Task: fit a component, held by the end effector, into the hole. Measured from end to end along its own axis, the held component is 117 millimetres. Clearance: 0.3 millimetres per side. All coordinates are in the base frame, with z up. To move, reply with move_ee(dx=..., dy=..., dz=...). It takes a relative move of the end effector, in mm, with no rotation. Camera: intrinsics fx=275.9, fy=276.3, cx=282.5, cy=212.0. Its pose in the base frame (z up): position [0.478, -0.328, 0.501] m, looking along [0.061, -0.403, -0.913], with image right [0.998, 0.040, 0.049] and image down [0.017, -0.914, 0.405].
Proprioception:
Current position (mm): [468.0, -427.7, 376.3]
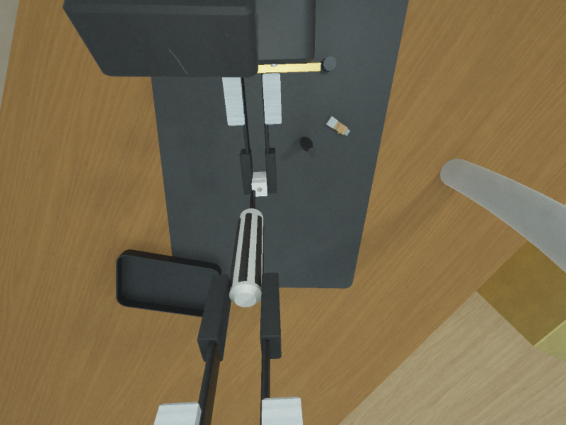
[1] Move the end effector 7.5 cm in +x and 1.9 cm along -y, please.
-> move_ee(dx=75.0, dy=-19.0, dz=0.0)
